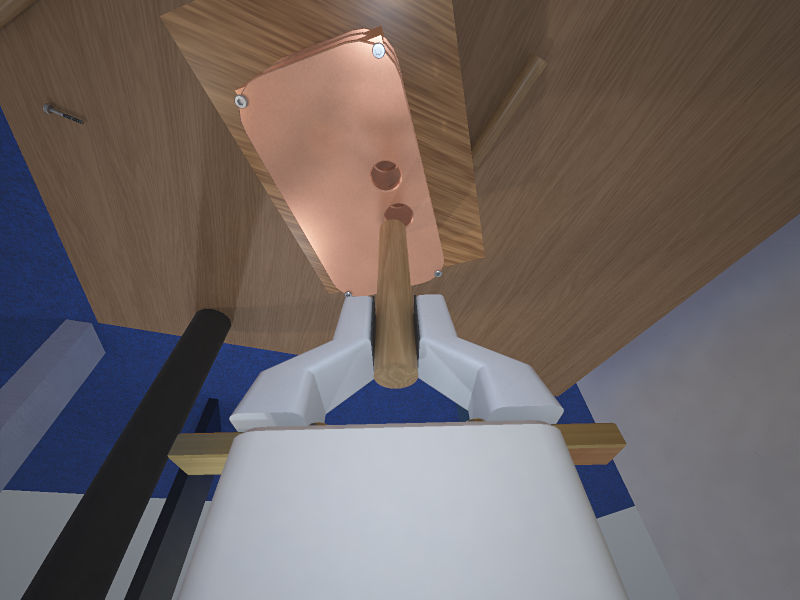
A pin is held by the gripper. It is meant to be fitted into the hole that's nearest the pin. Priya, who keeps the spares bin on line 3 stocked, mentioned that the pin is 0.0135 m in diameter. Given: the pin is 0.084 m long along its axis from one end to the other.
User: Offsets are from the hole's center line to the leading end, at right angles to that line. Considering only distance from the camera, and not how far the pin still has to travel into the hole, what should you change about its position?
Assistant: Move it closer to the camera
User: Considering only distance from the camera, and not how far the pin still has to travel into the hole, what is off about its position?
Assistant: It is too far from the camera
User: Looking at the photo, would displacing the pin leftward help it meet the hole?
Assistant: No
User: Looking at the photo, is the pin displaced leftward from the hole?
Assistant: Yes
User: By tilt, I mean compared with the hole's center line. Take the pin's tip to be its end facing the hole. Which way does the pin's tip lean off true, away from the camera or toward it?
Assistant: Away
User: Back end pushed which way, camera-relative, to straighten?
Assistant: Away from the camera.
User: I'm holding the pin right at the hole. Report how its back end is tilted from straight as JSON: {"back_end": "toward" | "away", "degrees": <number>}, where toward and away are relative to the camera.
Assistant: {"back_end": "toward", "degrees": 2.5}
